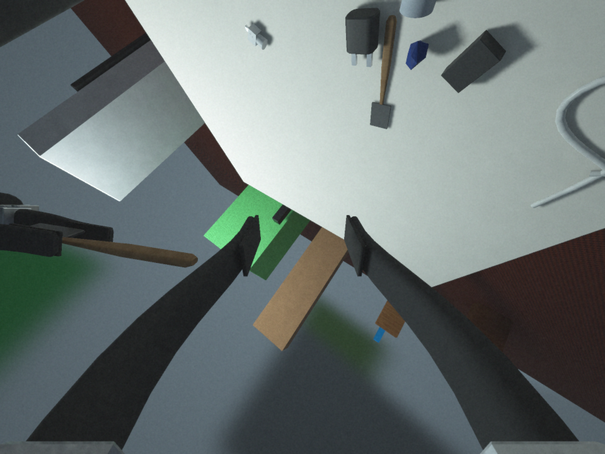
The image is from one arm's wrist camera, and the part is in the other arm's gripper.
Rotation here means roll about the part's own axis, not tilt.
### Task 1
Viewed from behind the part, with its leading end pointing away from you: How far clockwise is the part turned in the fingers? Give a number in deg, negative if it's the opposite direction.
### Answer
18
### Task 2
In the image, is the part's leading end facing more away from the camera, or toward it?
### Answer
Toward
